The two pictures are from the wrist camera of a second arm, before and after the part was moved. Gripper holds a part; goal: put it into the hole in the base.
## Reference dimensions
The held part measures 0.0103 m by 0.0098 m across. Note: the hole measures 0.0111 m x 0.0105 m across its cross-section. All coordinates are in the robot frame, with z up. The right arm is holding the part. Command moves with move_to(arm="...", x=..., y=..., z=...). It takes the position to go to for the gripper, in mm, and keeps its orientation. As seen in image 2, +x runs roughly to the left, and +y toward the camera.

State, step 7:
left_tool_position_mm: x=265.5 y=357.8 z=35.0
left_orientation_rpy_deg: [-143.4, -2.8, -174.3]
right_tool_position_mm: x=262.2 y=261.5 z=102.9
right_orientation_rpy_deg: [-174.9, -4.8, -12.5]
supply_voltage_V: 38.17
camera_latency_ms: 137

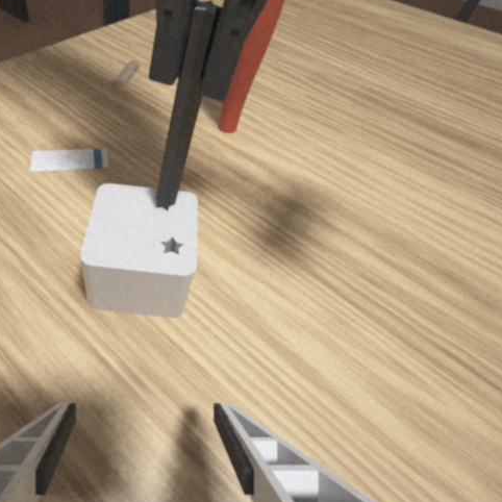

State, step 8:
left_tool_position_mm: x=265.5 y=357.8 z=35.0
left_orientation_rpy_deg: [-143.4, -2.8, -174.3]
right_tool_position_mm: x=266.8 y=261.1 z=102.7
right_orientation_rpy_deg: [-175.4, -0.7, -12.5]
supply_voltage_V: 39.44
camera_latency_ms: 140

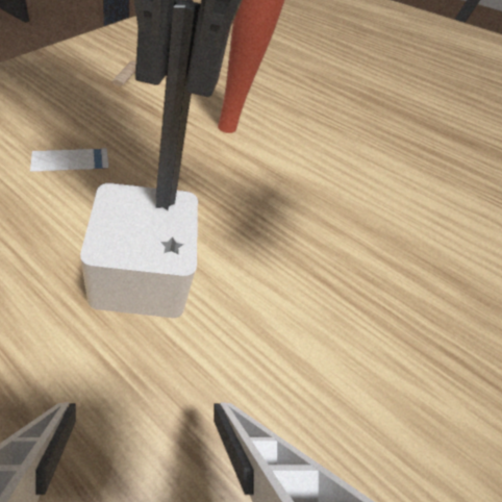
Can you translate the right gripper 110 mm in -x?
move_to(arm="right", x=156.8, y=261.1, z=102.7)

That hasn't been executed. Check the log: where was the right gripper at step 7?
x=262.2 y=261.5 z=102.9

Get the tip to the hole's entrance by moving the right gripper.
move_to(arm="right", x=261.5, y=286.9, z=102.5)
